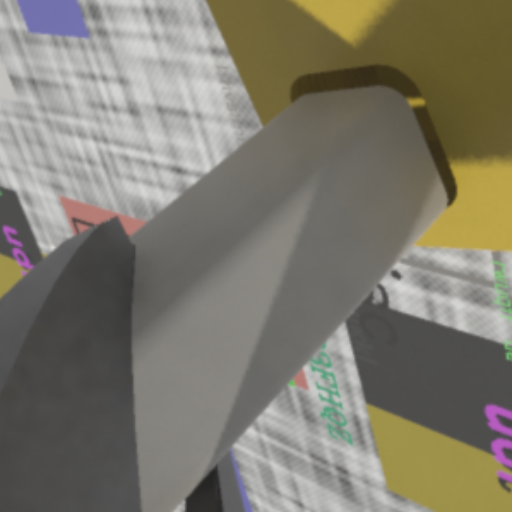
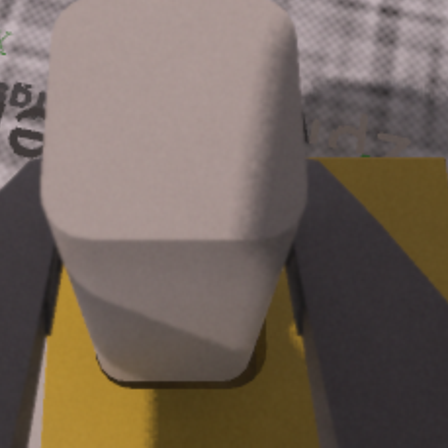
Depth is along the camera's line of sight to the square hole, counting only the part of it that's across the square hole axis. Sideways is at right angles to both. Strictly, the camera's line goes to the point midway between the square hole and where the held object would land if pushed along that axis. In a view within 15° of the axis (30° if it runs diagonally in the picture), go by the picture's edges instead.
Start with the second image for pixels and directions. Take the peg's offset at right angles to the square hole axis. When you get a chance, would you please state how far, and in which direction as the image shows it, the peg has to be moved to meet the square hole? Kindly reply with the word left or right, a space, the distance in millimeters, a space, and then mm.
right 1 mm
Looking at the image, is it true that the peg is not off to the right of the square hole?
Yes
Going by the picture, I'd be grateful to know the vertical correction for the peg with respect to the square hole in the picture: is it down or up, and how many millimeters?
Up, 1 mm
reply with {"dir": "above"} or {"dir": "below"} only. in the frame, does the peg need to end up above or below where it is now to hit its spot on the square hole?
{"dir": "above"}
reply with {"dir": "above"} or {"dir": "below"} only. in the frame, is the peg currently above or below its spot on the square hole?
{"dir": "below"}
